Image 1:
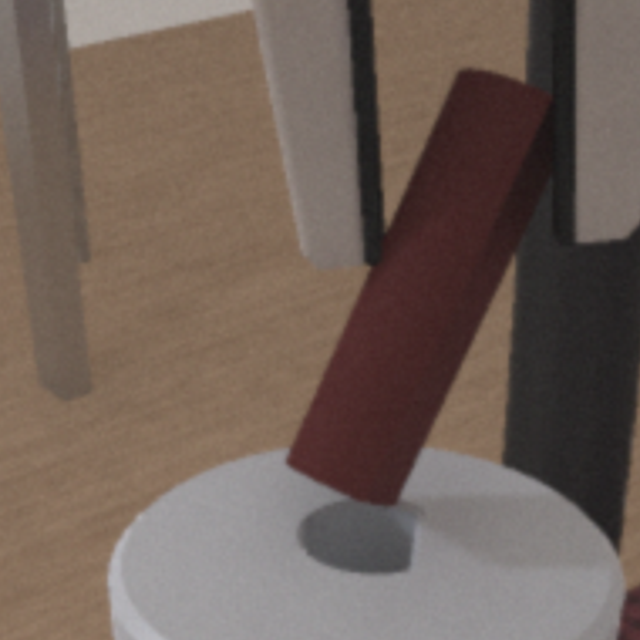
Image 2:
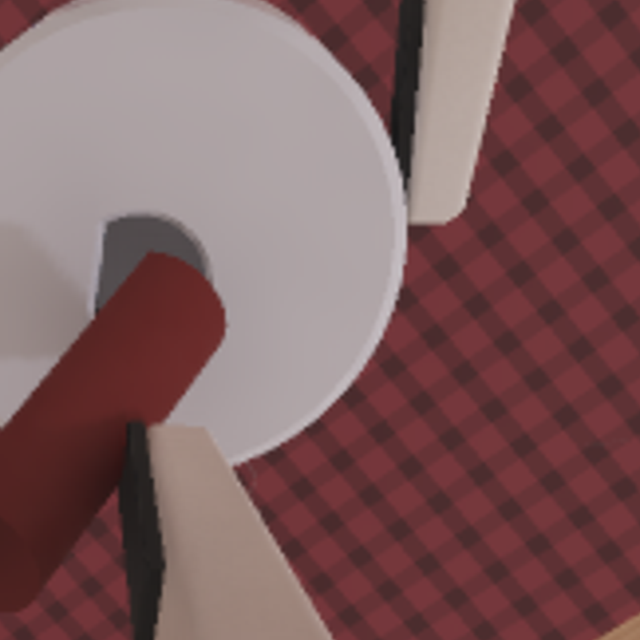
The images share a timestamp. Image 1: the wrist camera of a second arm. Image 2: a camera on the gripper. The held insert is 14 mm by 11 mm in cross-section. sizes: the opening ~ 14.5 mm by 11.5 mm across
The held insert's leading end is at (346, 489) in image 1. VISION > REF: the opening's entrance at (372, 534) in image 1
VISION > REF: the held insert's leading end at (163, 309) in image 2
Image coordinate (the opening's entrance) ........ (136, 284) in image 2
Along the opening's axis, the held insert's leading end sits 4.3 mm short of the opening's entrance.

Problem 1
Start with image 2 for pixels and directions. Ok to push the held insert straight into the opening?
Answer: No. Swing the held insert's rear end 23° right and 22° toward the top of the picture, pivoting on its tip. Twist it 18° counterclockwise, as seen from its rear end. Move the held insert 0.3 cm left and 0.2 cm toward the top of the picture. Then guide it straight in.

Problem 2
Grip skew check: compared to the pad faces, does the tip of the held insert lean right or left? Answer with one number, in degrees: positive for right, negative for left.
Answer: 28
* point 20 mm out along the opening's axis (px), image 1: (381, 350)
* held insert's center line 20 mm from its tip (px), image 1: (431, 303)
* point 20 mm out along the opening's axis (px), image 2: (130, 331)
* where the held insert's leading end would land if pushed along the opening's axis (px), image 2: (163, 299)
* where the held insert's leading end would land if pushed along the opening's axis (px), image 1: (345, 525)

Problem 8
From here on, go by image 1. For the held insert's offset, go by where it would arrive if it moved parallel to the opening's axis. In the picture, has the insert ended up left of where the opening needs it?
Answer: Yes

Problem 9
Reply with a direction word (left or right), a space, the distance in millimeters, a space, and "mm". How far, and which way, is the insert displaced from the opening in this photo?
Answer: left 3 mm
